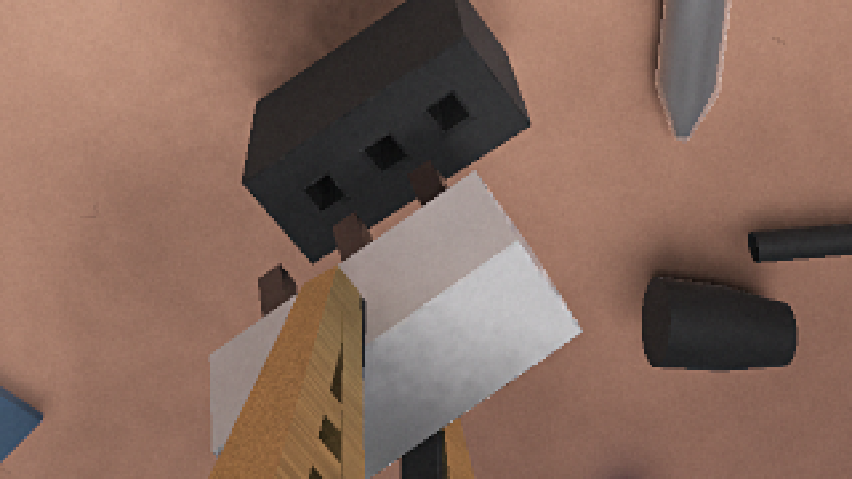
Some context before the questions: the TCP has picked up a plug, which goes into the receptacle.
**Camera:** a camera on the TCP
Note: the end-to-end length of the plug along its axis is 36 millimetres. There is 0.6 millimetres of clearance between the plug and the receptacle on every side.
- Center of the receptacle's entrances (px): (385, 155)
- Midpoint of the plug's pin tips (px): (351, 229)
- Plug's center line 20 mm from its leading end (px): (374, 307)
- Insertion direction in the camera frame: [-0.02, -0.33, 0.94]
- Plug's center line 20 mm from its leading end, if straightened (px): (351, 322)
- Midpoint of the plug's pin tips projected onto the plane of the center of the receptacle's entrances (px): (350, 130)

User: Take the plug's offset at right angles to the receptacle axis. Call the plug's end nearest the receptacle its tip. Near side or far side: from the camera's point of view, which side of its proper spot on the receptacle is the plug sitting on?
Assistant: Near side

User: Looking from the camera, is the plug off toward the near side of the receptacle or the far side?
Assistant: Near side

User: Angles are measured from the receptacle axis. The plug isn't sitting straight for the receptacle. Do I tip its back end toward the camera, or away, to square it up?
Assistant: Away

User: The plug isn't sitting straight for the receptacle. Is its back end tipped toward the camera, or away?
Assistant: Toward

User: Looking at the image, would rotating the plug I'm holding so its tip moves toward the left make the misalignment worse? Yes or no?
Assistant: Yes

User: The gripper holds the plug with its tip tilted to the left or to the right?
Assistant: The tip is tilted to the left.

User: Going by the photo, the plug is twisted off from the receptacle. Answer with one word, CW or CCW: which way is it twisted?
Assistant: CW

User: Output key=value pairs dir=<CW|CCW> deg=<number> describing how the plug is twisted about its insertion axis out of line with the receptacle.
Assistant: dir=CW deg=2.1

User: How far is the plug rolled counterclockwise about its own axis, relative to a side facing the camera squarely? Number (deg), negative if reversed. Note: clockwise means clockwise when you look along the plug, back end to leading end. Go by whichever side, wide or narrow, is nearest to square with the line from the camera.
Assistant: 18.9
